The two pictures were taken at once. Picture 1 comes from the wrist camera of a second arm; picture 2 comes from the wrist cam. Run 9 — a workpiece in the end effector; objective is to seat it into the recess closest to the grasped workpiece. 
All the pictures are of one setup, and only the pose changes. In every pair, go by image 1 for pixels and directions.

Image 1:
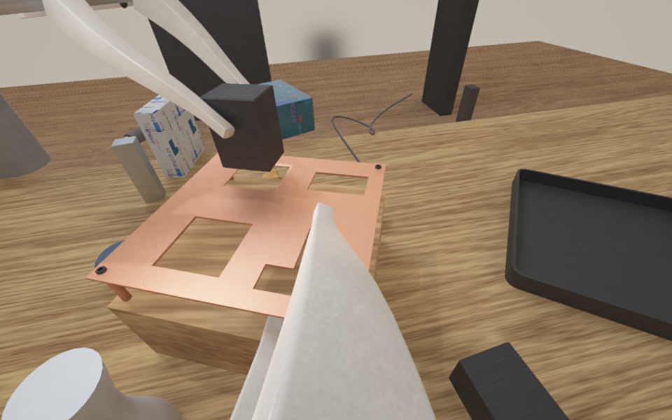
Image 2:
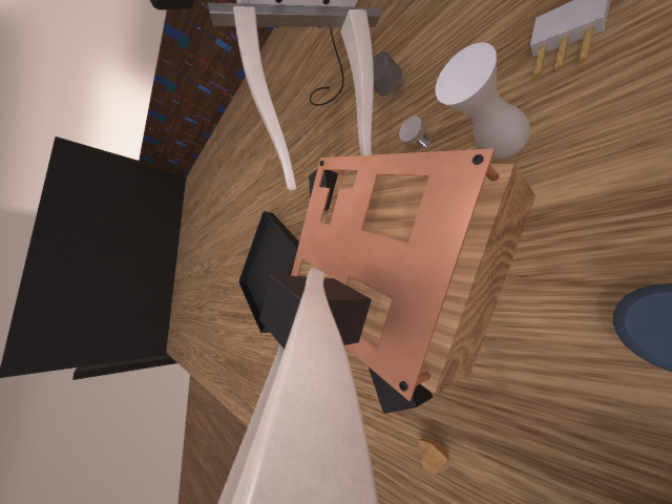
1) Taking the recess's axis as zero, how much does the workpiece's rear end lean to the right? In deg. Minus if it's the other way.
0
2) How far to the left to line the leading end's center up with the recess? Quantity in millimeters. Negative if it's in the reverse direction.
+0.5
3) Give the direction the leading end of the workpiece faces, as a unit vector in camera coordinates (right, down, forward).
[0.03, 0.76, 0.65]

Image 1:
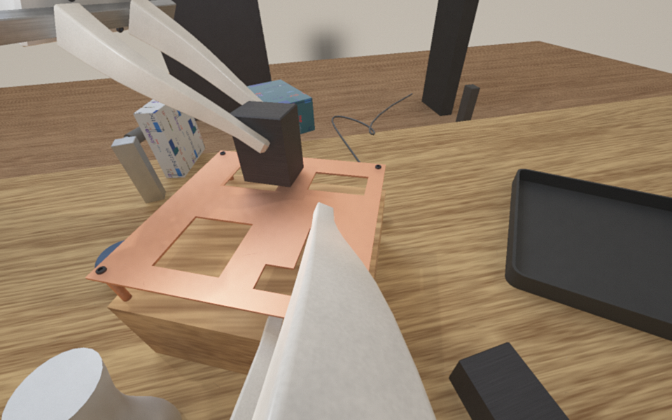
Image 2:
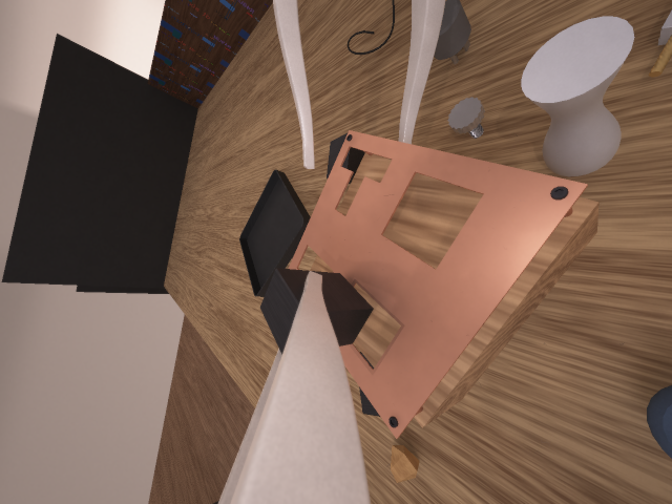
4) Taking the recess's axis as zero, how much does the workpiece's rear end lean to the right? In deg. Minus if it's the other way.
+1
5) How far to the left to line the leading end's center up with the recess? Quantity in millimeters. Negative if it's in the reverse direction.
+12.8
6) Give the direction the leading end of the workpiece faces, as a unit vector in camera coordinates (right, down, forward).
[0.02, 0.78, 0.63]
